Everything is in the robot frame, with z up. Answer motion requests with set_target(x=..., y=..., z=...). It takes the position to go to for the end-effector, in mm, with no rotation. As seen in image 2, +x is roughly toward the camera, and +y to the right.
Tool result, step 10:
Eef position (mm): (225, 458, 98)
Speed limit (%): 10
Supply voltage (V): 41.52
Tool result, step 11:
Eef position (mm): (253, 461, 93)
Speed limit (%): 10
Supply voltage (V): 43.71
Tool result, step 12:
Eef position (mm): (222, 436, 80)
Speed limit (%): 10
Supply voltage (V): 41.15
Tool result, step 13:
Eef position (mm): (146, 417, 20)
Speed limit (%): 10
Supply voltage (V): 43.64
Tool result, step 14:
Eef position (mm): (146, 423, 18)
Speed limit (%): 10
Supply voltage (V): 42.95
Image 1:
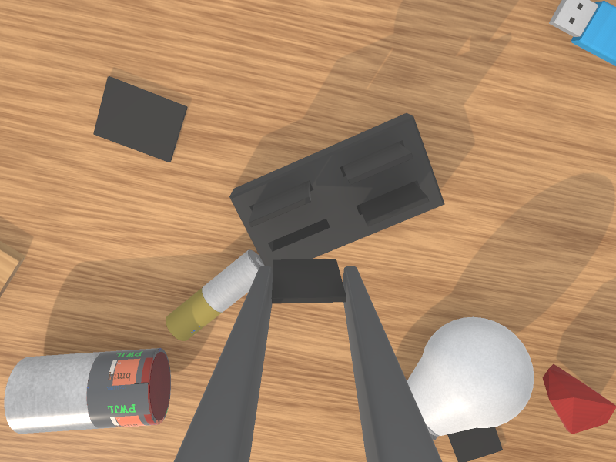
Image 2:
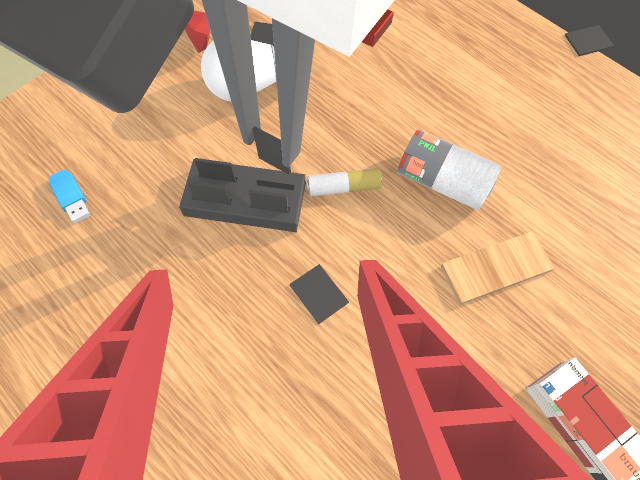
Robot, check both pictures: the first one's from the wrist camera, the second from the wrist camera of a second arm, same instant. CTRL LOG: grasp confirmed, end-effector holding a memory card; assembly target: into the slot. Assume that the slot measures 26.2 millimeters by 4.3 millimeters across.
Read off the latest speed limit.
10%

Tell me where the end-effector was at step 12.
(222, 436, 80)

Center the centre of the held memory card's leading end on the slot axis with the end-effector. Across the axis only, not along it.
set_target(x=151, y=421, z=18)
